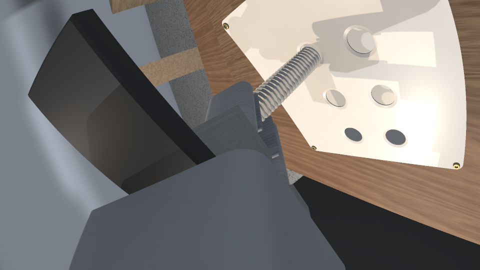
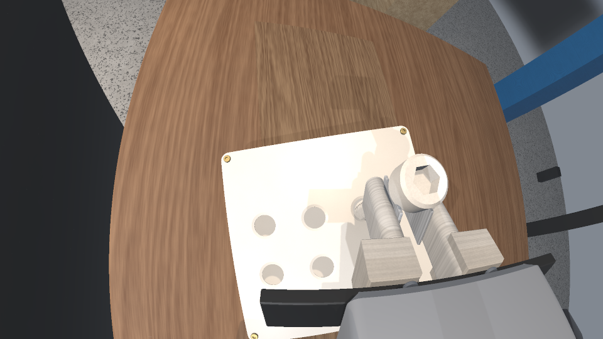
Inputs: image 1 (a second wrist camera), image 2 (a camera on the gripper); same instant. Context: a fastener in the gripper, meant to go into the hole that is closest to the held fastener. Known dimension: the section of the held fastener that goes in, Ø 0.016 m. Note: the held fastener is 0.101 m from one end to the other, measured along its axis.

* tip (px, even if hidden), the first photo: (311, 56)
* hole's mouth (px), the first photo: (310, 55)
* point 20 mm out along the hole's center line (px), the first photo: (296, 71)
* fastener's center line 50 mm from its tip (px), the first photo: (263, 101)
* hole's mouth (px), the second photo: (363, 208)
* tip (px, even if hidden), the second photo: (364, 210)
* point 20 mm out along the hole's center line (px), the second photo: (369, 206)
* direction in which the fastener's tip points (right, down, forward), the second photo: [-0.05, 0.29, 0.95]
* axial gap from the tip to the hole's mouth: 2.0 mm
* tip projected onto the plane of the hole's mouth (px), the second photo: (363, 210)
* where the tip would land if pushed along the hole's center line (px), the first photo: (312, 55)

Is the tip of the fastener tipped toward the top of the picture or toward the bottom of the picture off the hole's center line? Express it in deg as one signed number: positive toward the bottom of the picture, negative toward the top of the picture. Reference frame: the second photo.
3.0

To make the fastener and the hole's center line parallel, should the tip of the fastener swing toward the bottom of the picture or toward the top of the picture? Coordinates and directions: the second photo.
up

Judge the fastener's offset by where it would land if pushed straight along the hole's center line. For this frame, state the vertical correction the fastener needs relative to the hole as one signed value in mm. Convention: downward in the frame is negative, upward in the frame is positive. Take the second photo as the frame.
+1.7 mm

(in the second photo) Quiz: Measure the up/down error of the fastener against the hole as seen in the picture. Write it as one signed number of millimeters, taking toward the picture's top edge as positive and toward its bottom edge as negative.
-1.7 mm

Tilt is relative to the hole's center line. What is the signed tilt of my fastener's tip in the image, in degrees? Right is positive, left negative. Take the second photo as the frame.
-3.2°

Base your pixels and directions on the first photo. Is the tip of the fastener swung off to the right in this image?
Yes.
